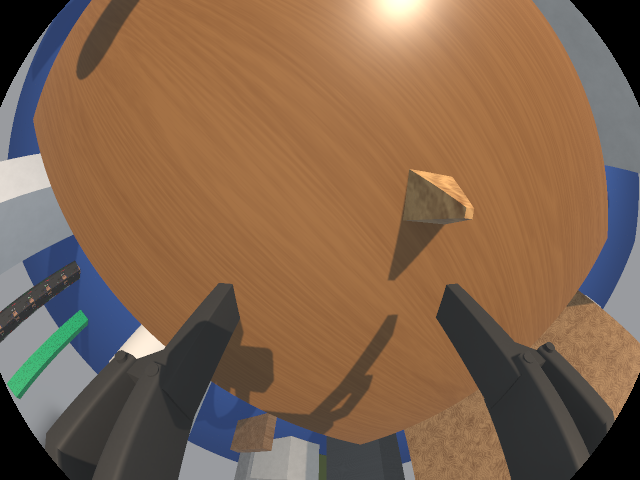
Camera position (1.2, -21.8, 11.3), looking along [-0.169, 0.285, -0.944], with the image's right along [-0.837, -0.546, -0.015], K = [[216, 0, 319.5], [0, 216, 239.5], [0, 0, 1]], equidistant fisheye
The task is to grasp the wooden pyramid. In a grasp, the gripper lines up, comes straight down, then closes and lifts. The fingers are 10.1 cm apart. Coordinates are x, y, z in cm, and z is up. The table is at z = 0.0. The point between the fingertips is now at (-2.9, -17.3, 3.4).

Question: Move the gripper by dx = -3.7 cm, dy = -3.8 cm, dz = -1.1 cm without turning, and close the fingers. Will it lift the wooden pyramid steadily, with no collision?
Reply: No.
